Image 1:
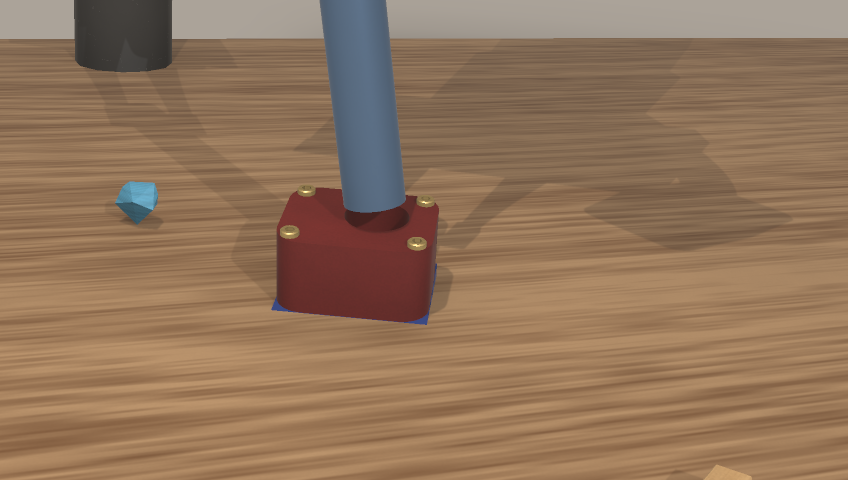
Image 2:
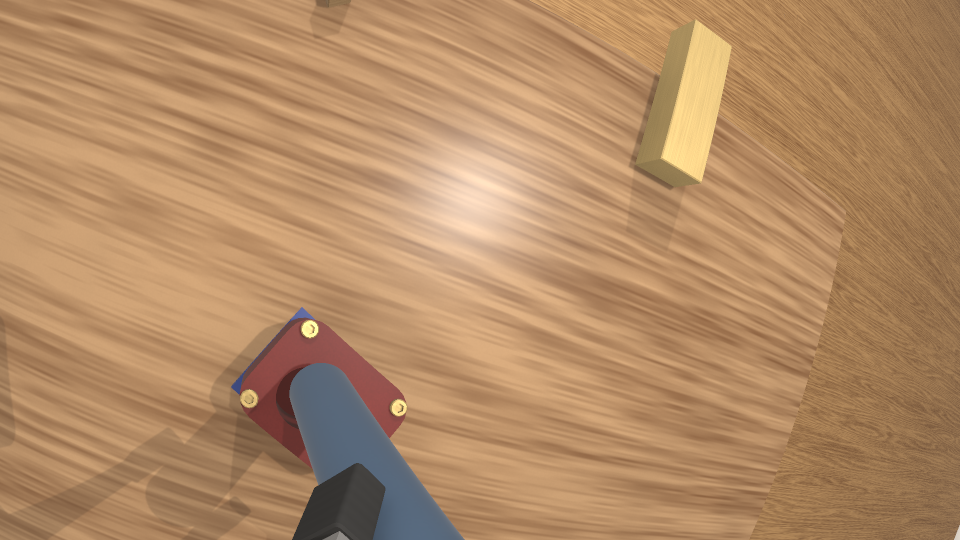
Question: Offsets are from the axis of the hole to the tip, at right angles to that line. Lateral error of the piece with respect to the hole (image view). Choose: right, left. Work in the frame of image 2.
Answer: Right
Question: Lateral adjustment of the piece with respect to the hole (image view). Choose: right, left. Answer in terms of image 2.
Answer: Left
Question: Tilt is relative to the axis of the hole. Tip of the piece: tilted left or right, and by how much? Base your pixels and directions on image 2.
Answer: Left by 2°
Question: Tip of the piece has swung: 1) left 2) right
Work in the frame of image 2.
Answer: 1
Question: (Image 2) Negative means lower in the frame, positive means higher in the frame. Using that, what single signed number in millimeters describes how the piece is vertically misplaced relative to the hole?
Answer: +3.6 mm
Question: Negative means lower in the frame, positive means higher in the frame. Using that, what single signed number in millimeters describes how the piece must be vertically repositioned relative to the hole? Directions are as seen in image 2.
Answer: -3.6 mm
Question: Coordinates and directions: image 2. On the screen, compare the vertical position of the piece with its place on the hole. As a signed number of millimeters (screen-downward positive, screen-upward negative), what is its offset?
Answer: -3.6 mm
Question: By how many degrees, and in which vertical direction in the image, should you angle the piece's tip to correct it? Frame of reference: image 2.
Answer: 11° down
